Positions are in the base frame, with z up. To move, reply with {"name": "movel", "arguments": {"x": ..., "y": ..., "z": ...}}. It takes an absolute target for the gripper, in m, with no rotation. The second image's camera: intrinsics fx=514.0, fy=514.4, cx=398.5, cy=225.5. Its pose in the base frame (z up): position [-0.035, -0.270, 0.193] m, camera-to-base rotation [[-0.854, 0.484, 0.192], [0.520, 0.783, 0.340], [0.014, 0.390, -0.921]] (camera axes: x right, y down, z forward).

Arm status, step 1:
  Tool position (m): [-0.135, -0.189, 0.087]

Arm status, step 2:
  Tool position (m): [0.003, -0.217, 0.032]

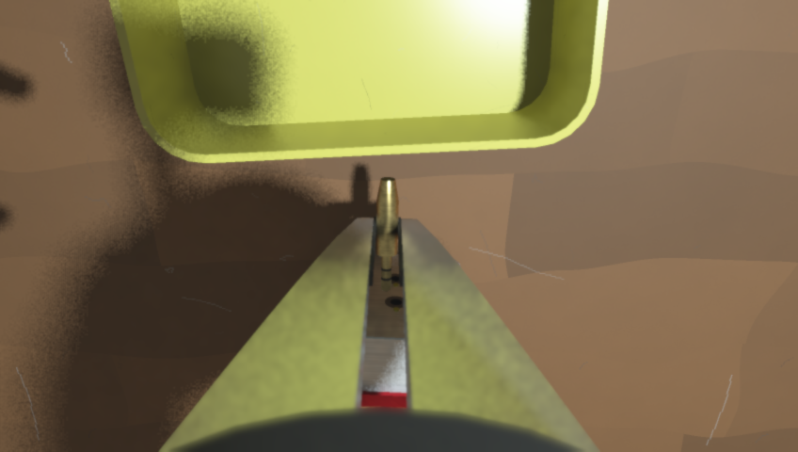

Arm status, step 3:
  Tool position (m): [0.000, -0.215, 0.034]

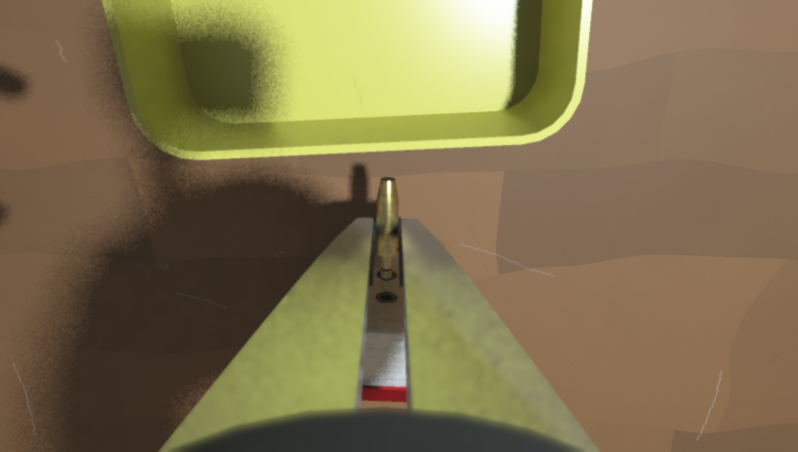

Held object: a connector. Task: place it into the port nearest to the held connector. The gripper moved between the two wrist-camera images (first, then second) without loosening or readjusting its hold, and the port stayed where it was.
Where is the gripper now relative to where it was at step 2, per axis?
[-0.003, 0.002, 0.002]
